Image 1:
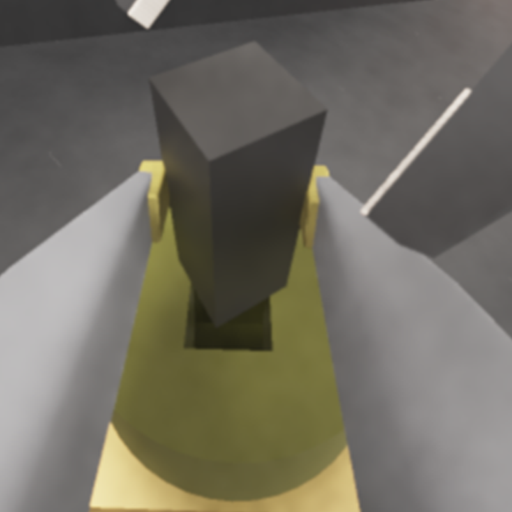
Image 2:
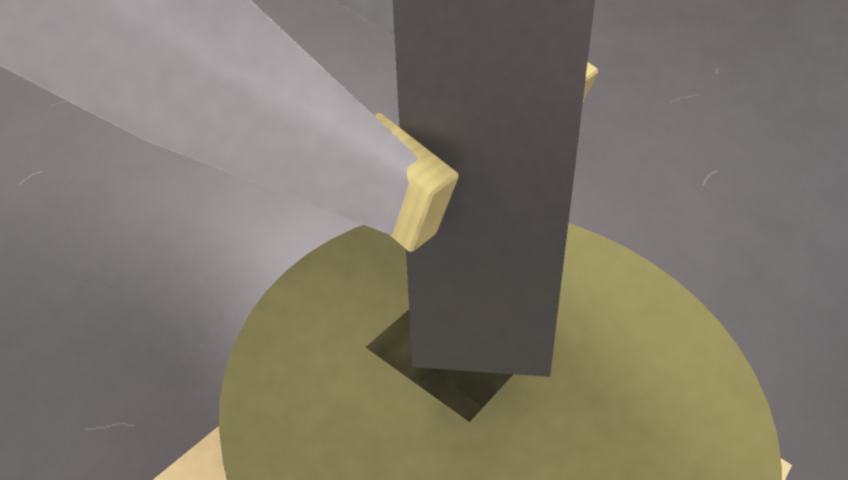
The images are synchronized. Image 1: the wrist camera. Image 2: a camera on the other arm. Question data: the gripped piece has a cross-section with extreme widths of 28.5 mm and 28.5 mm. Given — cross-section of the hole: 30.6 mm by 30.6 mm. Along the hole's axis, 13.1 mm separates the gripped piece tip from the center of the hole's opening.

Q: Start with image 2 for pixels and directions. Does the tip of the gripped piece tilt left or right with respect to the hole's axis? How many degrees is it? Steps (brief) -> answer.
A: Tip at (484, 323)
50 mm back along its center line: (491, 124)
If it were straight, that would be at (521, 137)
The difference has a component of 32.2 px left
At about 5.66 px/mm, that's 32.2 / 5.66 = 5.7 mm
Its back end leans asin(5.7 / 50) = 7° that way, so its tip points right
Answer: 7° right

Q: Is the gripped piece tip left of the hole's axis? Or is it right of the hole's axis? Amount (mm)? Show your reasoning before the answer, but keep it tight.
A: Tip at (484, 323), hole at (456, 343)
Gap along the axis ≈ 13.1 mm
Pushed straight in, it lands at (477, 359)
Its miss has a component of 23.5 px right
Scale that way ≈ 4.26 px/mm
Offset = 23.5 / 4.26 = 5.5 mm
Answer: 5.5 mm right

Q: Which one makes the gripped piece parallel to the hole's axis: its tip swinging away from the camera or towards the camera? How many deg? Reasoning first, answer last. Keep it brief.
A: Tip at (484, 323)
50 mm back along its center line: (491, 124)
If it were straight, that would be at (521, 137)
The difference has a component of 10.3 px away from the camera
At about 3.18 px/mm, that's 10.3 / 3.18 = 3.2 mm
Its back end leans asin(3.2 / 50) = 4° that way, so its tip points towards the camera
Answer: 4° away

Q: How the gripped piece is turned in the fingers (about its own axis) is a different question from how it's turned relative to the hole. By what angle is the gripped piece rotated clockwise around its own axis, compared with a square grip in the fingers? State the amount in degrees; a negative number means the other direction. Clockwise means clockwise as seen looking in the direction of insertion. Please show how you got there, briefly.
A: Across its tip, its midline runs from (420, 319) to (549, 327)
Square in the fingers, that would run from (433, 296) to (539, 352)
So it's rolled about 32° counterclockwise
Answer: -32

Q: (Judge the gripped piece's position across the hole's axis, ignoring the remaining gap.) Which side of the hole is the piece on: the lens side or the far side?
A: the lens side

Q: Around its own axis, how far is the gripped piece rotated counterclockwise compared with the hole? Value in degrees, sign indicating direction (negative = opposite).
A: 32

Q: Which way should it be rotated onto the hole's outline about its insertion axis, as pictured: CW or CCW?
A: CW
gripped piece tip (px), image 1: (231, 272)
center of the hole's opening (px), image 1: (229, 308)
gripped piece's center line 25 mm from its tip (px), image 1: (232, 236)
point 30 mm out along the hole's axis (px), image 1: (230, 259)
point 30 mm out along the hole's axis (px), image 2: (470, 253)
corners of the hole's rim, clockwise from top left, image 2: (364, 347), (444, 278), (544, 340), (469, 422)
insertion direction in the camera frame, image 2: [-0.07, 0.73, 0.68]
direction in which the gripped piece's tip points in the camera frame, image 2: [0.03, 0.78, 0.62]
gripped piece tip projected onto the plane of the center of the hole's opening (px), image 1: (230, 292)

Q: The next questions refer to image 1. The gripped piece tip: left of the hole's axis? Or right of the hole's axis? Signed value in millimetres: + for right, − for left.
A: 0.4
